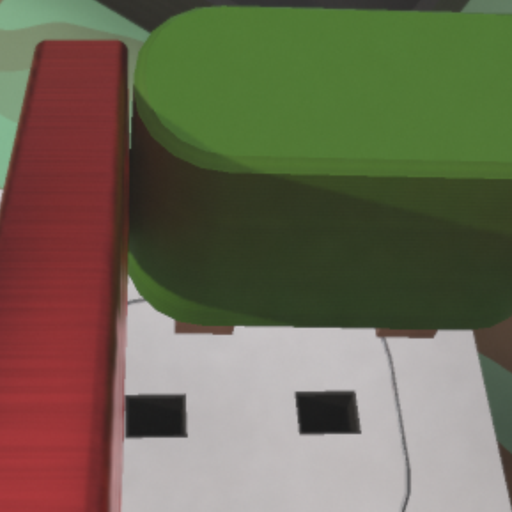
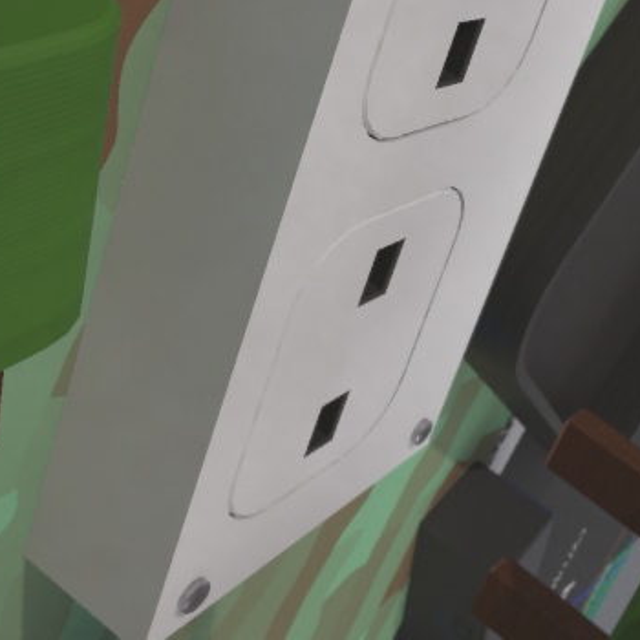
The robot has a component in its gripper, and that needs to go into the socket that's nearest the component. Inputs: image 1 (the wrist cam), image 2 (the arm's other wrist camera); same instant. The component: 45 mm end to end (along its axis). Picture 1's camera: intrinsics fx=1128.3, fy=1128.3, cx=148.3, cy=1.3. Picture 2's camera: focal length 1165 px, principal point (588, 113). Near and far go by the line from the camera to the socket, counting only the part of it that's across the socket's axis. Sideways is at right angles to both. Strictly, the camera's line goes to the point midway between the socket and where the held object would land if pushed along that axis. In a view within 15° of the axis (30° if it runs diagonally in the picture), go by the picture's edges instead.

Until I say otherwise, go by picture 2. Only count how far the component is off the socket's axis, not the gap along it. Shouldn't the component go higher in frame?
Yes
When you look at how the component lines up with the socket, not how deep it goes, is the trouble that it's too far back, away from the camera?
Yes
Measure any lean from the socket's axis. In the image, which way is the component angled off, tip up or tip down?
Tip up
